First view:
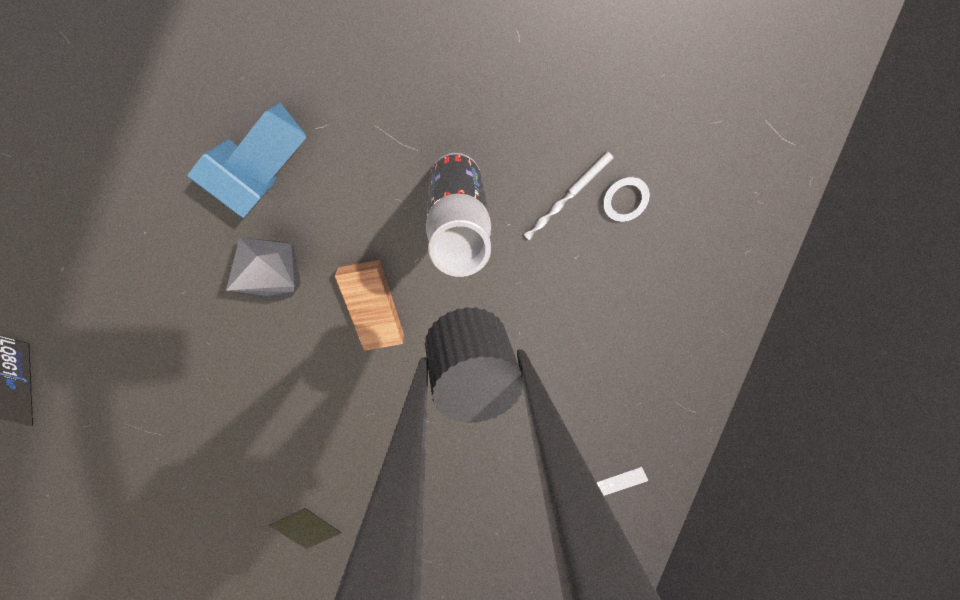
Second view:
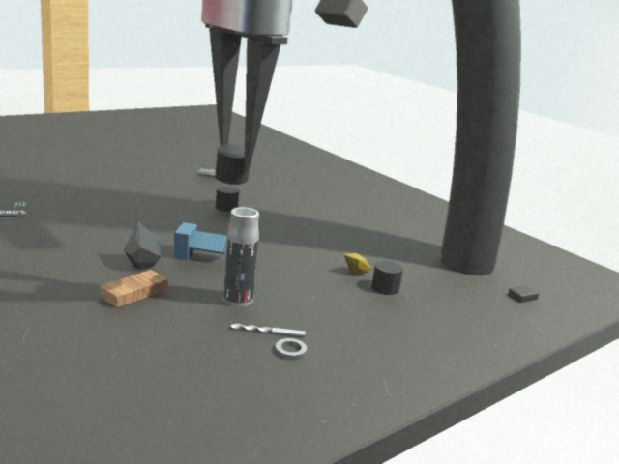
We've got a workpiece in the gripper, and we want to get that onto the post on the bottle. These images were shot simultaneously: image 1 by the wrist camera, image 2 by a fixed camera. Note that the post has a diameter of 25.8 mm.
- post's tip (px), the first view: x=459, y=250
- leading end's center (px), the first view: x=465, y=340
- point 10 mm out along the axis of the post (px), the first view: x=460, y=261
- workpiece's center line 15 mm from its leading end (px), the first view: x=472, y=368
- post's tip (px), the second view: x=245, y=212
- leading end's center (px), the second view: x=231, y=177
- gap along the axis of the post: 37 mm
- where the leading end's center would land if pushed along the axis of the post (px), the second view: x=228, y=215
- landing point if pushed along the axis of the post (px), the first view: x=462, y=289
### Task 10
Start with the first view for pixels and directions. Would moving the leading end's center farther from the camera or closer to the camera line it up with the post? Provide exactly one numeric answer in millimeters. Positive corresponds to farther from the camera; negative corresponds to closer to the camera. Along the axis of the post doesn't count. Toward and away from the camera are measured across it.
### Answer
-19
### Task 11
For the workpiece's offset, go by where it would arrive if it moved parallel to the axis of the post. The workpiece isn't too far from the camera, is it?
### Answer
Yes, it is.
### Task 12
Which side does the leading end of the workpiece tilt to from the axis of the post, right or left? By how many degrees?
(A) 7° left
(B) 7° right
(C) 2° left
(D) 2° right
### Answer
A
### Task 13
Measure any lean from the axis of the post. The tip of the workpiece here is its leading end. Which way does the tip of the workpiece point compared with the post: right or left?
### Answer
Left
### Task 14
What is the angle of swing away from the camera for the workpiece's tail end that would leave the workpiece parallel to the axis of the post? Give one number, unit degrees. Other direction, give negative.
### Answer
-3
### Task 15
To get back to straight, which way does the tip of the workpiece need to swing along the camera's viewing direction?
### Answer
Away from the camera
